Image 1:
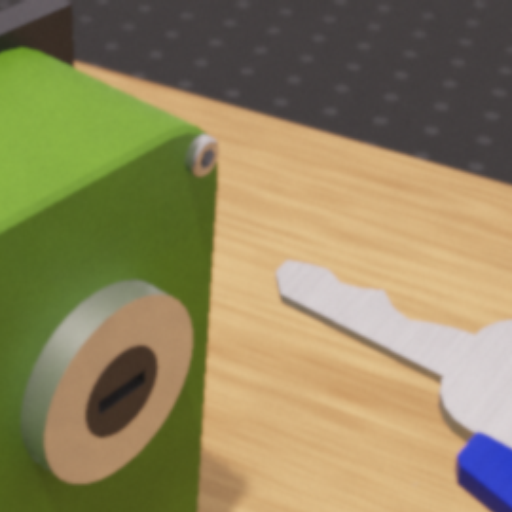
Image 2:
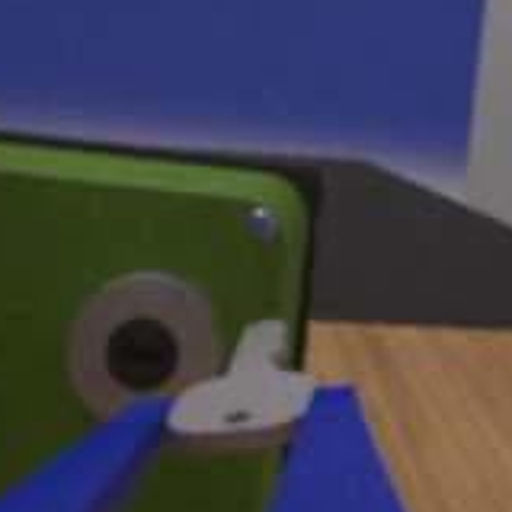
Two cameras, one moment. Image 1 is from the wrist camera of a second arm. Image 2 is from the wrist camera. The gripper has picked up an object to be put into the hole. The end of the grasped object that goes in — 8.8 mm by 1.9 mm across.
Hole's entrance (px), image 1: [122, 391]
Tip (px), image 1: [281, 270]
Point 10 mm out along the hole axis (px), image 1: [174, 425]
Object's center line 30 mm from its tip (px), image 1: [467, 363]
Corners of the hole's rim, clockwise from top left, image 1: [98, 401], [145, 369], [145, 382], [98, 415]
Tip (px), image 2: [272, 324]
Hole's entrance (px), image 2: [142, 354]
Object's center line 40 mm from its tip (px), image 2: [243, 412]
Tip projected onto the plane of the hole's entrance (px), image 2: [278, 314]
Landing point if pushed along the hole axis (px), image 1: [244, 251]
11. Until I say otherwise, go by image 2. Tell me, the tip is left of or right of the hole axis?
Right
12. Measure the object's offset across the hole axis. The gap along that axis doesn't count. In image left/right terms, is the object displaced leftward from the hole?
No
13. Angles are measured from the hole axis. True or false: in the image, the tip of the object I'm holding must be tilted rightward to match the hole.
True
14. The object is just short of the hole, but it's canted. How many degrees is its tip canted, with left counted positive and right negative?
+4°
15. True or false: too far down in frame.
False
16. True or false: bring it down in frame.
True
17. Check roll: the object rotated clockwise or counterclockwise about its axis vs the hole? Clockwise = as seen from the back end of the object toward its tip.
Counterclockwise
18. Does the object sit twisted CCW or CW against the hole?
It sits twisted 11° CCW.
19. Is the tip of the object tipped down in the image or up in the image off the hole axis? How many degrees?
Up, 2 degrees
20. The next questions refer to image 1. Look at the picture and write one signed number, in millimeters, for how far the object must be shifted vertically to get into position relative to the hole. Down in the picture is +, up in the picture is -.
+26.2 mm
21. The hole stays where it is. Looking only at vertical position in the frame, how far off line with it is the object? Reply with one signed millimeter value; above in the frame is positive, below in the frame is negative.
+26.2 mm
